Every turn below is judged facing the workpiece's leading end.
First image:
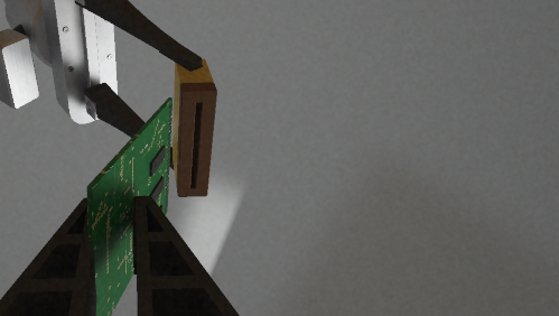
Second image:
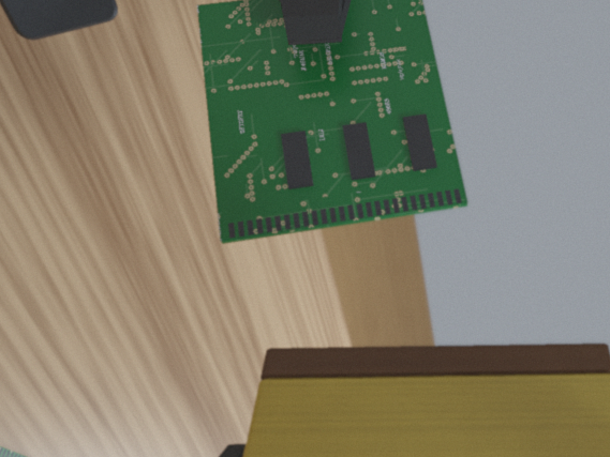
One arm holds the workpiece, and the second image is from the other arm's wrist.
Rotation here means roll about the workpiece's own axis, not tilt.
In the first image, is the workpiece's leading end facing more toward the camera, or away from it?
Away
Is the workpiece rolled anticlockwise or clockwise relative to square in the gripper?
Anticlockwise
